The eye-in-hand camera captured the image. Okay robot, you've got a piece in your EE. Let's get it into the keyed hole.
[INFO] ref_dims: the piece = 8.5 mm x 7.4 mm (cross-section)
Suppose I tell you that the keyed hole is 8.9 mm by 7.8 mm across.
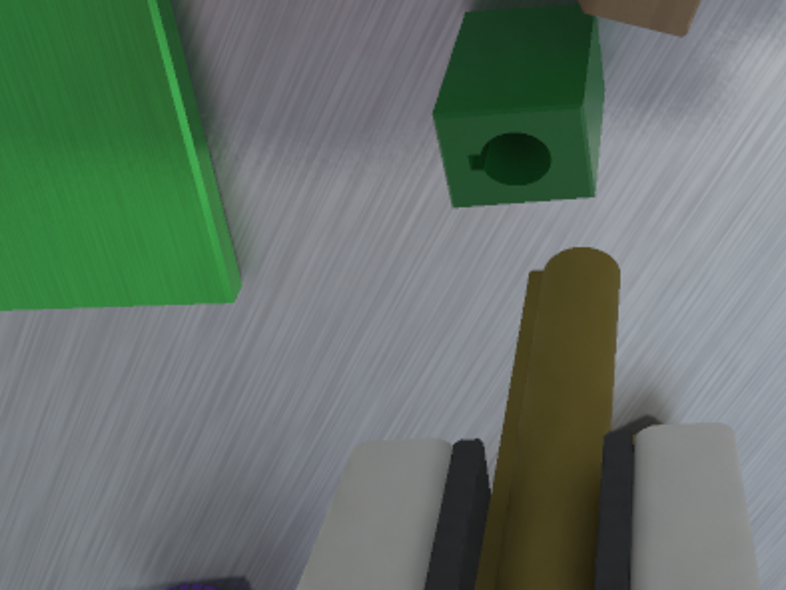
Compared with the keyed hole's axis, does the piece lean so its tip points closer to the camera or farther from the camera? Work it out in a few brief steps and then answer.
Tip at (582, 273)
20 mm back along its center line: (558, 490)
If it were straight, that would be at (560, 499)
The difference has a component of 7.9 px closer to the camera
At about 8.19 px/mm, that's 7.9 / 8.19 = 1.0 mm
Its back end leans asin(1.0 / 20) = 3° that way, so its tip points farther from the camera
Final answer: farther
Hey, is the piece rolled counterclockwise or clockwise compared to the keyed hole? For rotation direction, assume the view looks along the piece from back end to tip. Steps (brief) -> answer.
Across its tip, its midline runs from (536, 275) to (627, 271)
Matched to the keyed hole, that would run from (537, 277) to (627, 269)
So it's rolled about 3° clockwise
Final answer: clockwise
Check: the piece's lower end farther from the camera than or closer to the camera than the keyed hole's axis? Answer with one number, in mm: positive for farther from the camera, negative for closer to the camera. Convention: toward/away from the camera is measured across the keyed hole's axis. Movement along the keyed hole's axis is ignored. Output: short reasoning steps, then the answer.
Tip at (582, 273), keyed hole at (515, 159)
Gap along the axis ≈ 15.6 mm
Pushed straight in, it lands at (593, 152)
Its miss has a component of 14.2 px closer to the camera
Scale that way ≈ 6.91 px/mm
Offset = 14.2 / 6.91 = 2.1 mm
Final answer: -2.1
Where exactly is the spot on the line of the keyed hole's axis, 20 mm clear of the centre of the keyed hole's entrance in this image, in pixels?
(483, 324)
